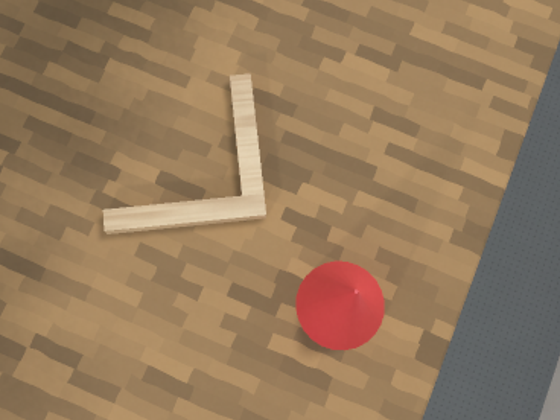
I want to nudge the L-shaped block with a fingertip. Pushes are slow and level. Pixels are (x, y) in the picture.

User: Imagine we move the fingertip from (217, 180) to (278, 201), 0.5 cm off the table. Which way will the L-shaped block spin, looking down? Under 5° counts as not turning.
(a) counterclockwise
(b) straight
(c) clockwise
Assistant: b
